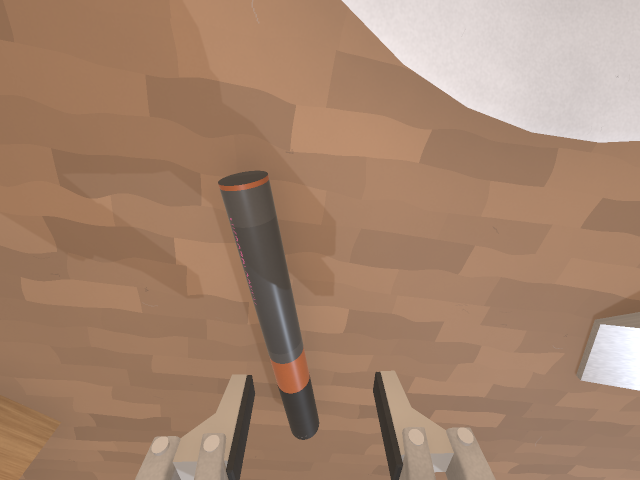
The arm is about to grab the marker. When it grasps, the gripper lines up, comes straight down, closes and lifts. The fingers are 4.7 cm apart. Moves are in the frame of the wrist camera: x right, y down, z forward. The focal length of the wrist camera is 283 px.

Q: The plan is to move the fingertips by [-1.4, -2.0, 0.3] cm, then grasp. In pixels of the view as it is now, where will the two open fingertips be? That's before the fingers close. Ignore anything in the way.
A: [221, 331] and [338, 328]

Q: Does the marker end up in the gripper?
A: No.

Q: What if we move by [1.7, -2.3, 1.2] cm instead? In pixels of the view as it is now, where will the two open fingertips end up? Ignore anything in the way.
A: [299, 316] and [406, 314]

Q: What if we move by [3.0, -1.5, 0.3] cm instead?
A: [331, 343] and [447, 341]
